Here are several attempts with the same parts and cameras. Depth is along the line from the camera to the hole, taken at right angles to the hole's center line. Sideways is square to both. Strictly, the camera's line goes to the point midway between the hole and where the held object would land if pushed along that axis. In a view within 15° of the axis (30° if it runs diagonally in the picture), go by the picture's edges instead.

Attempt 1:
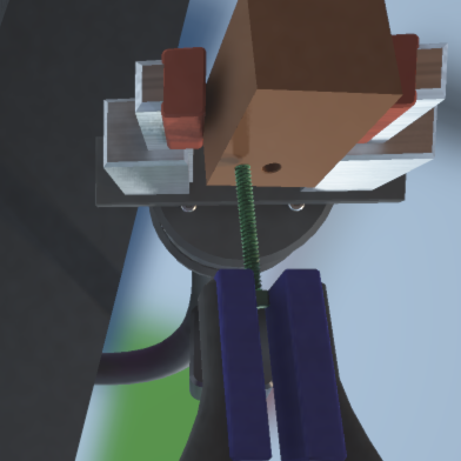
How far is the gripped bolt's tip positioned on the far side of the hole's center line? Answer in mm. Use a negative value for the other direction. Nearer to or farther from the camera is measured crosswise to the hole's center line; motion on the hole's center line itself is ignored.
-4.7

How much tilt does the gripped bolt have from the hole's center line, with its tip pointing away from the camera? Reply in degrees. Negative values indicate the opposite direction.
-10.1

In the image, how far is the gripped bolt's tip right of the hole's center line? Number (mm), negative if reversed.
-5.2

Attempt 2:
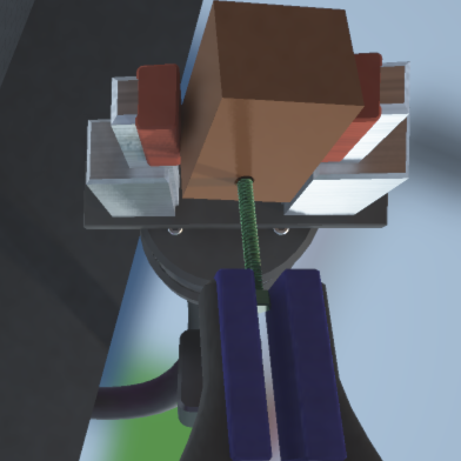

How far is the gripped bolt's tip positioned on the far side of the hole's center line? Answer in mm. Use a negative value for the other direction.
0.0

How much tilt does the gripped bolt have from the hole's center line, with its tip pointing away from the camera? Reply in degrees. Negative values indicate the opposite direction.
0.0

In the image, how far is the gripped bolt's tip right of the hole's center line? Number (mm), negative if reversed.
0.0

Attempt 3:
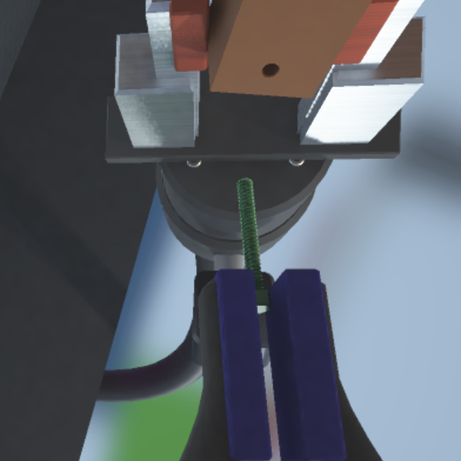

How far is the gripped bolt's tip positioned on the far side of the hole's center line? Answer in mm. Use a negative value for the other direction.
+0.2

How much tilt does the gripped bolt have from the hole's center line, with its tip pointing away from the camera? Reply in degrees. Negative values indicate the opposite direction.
-0.5

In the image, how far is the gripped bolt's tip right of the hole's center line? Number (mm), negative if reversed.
-7.1

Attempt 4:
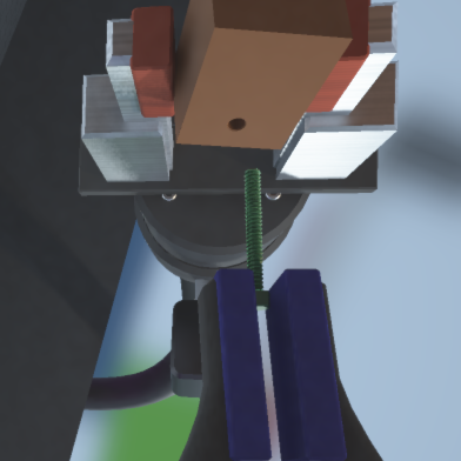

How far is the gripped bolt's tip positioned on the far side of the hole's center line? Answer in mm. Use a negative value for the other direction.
-0.9

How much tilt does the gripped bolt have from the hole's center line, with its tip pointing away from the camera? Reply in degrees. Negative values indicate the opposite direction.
-7.9

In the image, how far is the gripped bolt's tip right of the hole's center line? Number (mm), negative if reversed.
+2.0

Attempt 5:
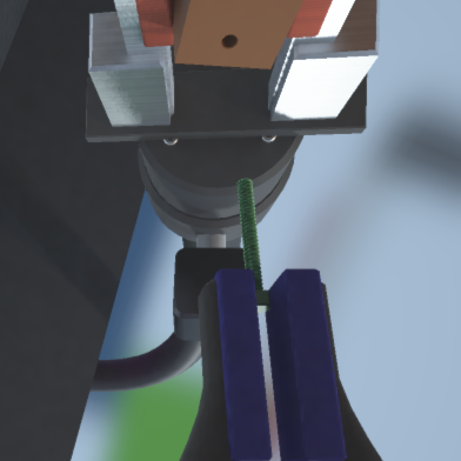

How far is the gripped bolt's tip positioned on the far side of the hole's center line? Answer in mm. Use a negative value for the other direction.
-1.0

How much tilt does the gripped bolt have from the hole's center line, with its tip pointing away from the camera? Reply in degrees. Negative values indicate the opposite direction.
0.0

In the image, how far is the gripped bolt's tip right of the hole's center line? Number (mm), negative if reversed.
+0.3

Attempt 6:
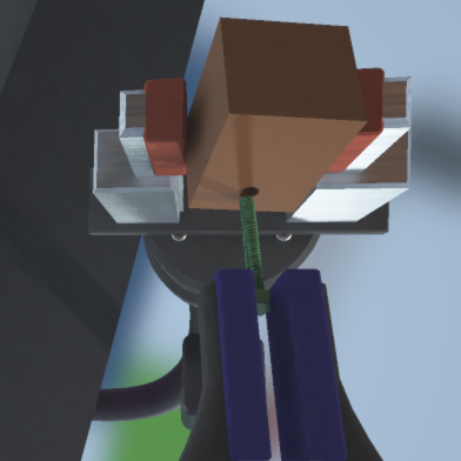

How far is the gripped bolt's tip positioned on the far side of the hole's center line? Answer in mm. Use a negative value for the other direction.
+2.1

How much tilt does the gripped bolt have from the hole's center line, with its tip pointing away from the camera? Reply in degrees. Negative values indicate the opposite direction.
+13.2

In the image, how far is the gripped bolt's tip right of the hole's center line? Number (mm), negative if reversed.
-0.7

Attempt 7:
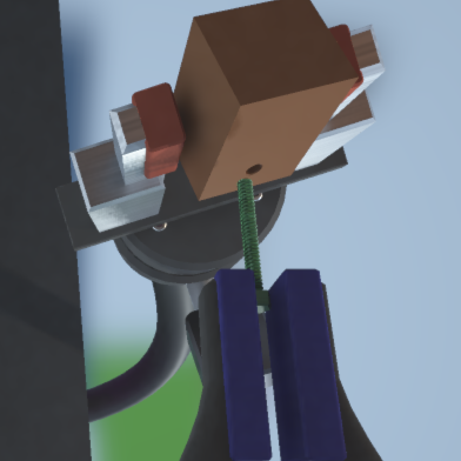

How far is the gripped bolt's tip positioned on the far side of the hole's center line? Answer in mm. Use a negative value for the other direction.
-6.7

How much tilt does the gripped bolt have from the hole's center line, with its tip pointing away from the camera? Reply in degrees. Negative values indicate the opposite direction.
+10.0

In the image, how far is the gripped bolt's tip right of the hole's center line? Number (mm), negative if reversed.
-2.6

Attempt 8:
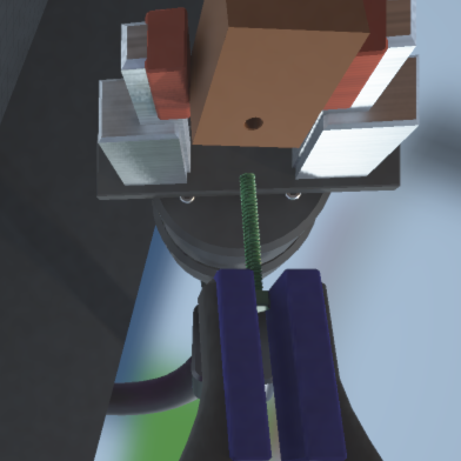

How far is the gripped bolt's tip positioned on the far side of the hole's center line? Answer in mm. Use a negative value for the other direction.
0.0

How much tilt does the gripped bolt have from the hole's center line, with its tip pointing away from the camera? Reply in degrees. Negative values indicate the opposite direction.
-5.1

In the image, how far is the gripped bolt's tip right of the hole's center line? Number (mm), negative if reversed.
-2.2
